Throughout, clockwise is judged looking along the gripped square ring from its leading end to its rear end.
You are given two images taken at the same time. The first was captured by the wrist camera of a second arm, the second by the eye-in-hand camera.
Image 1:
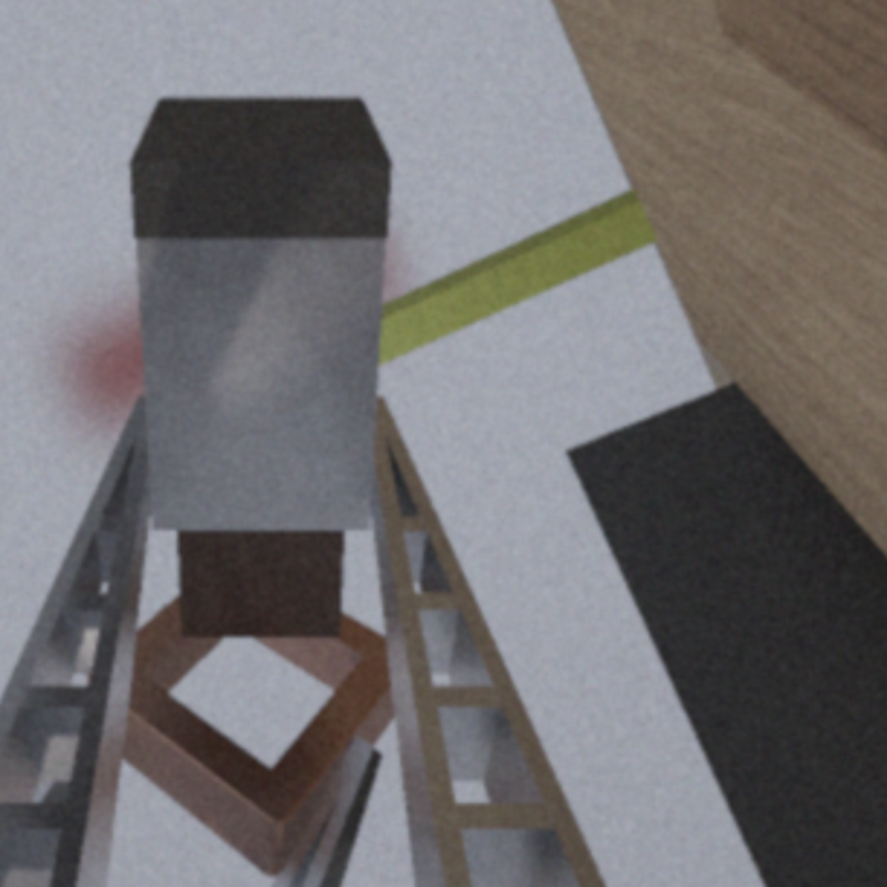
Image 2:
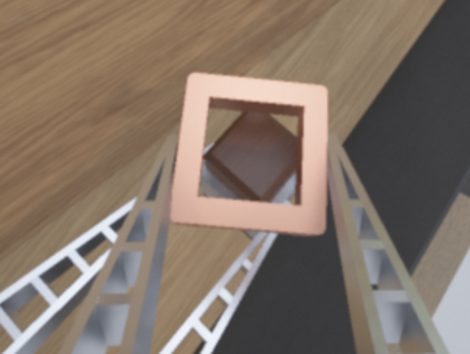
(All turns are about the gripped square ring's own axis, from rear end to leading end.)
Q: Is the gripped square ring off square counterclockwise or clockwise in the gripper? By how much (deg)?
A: 5° counterclockwise
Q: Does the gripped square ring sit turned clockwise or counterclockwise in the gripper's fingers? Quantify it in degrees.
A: 5° counterclockwise
